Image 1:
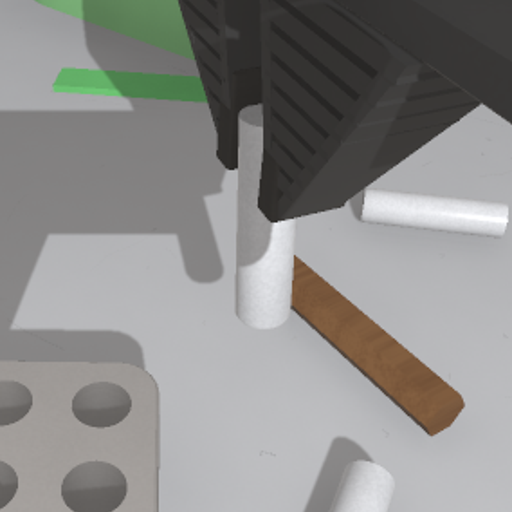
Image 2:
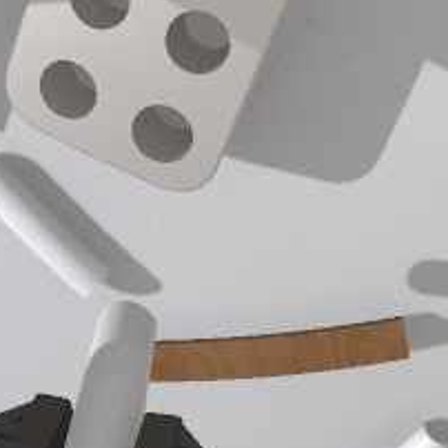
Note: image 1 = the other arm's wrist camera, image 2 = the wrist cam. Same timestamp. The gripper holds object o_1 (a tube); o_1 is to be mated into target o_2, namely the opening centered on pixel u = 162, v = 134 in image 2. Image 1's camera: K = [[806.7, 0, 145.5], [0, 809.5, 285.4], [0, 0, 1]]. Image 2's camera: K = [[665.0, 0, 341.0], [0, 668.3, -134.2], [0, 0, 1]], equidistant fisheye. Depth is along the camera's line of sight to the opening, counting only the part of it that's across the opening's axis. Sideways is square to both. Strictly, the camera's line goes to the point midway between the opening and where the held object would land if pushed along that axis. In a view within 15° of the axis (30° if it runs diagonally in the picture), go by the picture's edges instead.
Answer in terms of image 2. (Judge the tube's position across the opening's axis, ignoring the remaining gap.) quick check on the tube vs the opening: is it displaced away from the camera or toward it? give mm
away from the camera, 31.6 mm

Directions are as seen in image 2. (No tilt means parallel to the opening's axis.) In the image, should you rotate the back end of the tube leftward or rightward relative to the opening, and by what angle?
Leftward, 6°

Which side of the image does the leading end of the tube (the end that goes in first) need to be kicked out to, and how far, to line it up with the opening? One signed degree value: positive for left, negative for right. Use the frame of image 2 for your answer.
-6°

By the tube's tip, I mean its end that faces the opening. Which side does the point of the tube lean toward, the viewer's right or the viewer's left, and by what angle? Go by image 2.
The viewer's left, 6°
